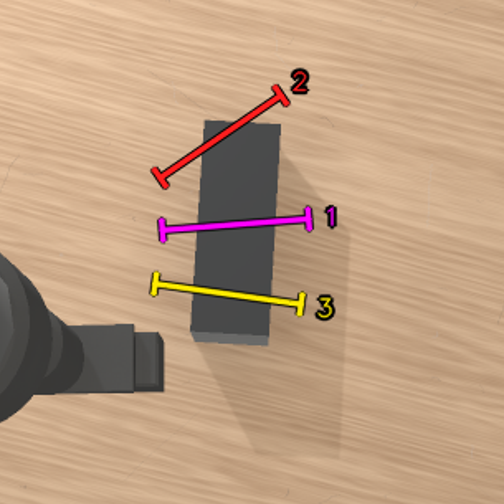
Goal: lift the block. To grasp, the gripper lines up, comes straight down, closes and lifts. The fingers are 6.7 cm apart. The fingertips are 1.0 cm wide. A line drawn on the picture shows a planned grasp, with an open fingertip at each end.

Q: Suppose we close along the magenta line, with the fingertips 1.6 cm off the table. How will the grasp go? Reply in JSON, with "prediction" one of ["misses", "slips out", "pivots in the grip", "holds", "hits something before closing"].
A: {"prediction": "holds"}
